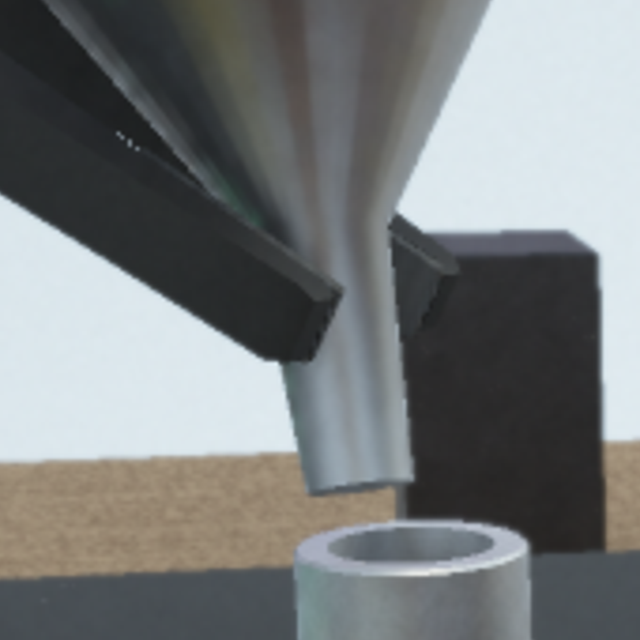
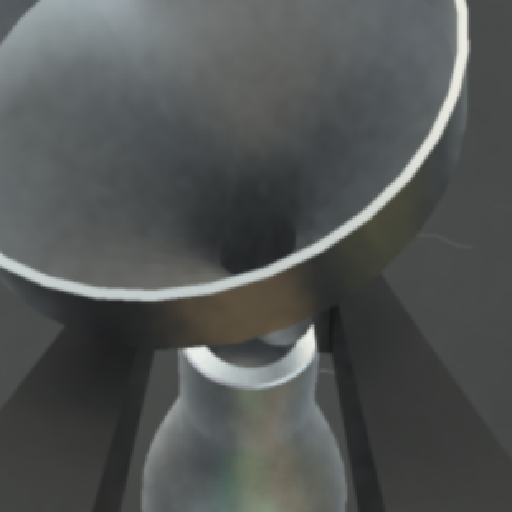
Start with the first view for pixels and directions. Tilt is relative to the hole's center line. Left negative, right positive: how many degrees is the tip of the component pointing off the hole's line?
6°

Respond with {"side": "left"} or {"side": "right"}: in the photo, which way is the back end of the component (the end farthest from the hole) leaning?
{"side": "left"}

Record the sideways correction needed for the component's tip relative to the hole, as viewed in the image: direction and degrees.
Left, 6°

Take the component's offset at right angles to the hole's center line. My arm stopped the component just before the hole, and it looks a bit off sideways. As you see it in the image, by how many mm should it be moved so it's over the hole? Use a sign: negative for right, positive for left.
-4.4 mm

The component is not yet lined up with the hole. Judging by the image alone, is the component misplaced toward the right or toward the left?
Toward the left

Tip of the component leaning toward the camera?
Yes

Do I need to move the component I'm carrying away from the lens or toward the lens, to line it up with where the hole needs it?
I need to move it away from the lens.
